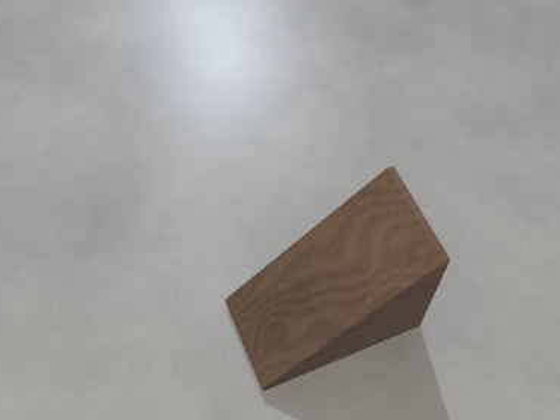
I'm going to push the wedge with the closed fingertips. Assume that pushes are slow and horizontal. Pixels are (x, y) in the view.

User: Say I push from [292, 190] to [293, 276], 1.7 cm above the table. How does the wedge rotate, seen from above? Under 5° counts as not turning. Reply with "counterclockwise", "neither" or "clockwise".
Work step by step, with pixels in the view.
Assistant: In the view, it goes mostly down.
The center of mass is at [348, 284].
The push's line passes left of the center of mass.
Pushing down, left of the center of mass, turns it counterclockwise.
Answer: counterclockwise
